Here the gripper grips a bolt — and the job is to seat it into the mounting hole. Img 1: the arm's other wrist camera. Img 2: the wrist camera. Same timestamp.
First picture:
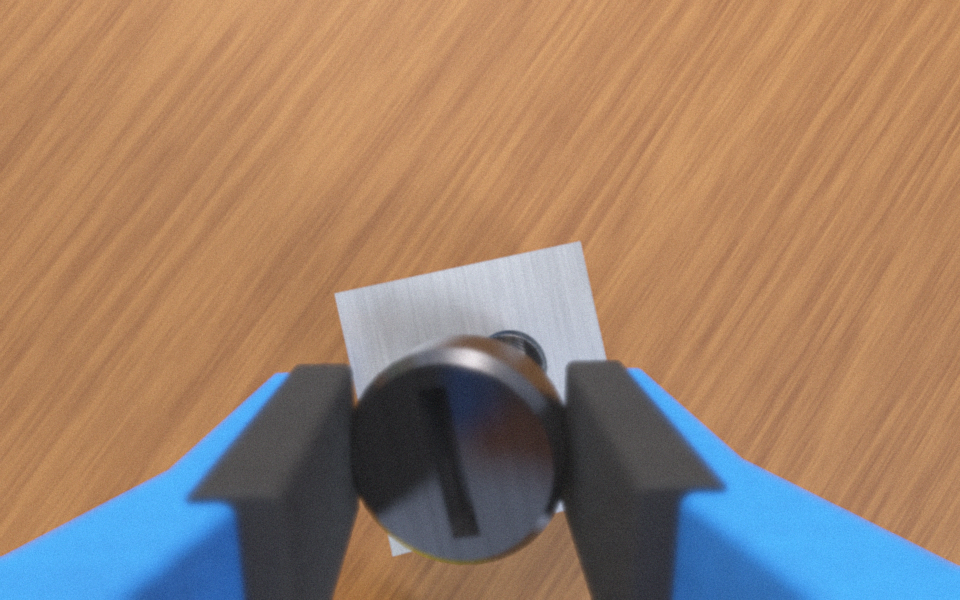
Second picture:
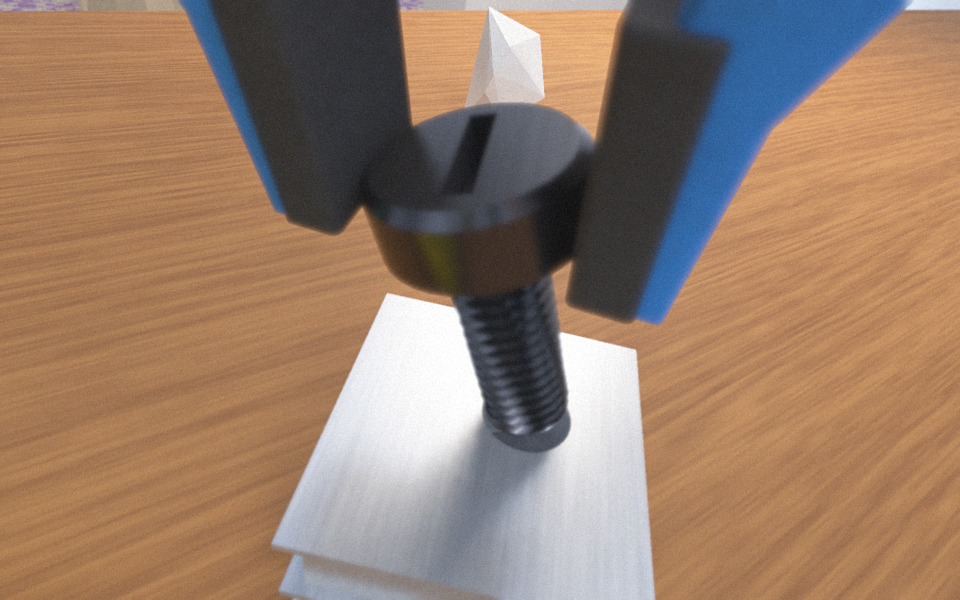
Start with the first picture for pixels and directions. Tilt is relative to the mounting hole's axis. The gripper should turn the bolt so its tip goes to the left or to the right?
So the tip goes to the left.
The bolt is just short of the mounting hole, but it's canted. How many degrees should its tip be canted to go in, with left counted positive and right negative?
+18°
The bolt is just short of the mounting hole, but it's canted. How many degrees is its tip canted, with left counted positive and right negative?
-18°
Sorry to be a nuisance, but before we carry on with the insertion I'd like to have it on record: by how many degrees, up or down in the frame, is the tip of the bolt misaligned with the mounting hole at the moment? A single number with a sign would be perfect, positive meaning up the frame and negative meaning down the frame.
+8°
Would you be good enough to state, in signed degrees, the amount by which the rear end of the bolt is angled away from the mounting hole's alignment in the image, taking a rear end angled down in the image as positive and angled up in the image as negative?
+8°
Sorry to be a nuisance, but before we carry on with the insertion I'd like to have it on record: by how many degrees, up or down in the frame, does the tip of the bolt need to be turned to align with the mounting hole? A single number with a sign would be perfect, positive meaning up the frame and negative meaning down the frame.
-8°
